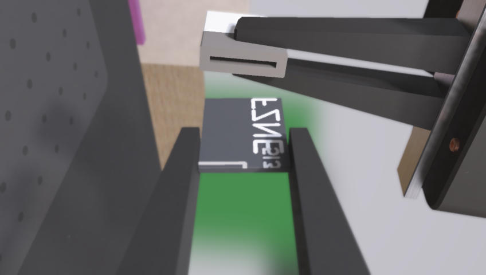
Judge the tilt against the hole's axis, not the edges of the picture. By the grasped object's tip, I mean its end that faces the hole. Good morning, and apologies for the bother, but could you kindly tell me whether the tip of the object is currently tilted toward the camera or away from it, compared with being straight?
Toward
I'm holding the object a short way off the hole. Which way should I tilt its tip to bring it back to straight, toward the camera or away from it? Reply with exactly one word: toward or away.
away
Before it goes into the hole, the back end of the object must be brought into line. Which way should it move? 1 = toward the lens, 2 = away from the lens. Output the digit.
1
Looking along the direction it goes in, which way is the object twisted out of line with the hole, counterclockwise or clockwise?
It's twisted 5.5° counterclockwise out of line.
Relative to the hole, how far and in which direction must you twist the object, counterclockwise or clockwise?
Twist it 5.5° clockwise.
